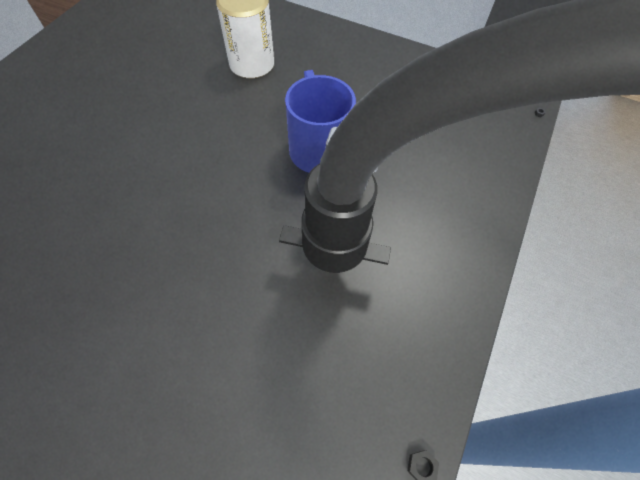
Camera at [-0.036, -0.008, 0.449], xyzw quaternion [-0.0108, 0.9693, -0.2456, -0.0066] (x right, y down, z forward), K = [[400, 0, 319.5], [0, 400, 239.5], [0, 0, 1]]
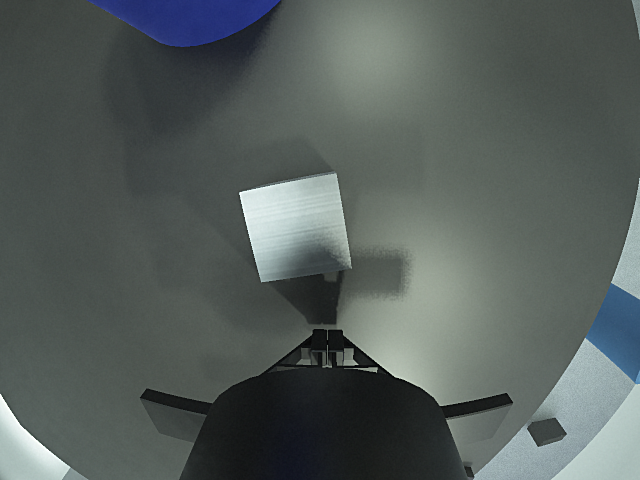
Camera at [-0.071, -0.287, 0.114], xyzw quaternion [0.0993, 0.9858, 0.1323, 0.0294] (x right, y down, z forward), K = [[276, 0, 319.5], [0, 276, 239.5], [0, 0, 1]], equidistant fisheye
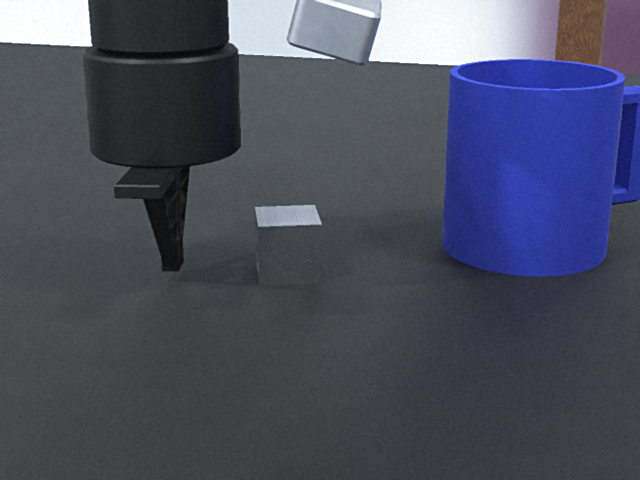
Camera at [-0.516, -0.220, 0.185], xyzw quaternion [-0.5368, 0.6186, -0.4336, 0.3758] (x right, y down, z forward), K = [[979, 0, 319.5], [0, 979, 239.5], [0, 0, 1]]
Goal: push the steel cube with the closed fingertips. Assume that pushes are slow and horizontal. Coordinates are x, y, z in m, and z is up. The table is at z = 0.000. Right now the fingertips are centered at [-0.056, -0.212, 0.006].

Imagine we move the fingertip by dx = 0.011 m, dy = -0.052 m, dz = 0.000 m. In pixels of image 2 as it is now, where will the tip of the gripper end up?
[276, 234]

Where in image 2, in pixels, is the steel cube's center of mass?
[300, 221]

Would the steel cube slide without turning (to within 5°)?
No.

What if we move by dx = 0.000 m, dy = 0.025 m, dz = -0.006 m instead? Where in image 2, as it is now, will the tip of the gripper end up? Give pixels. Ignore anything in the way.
[336, 366]

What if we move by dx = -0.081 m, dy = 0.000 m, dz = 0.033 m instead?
[521, 335]
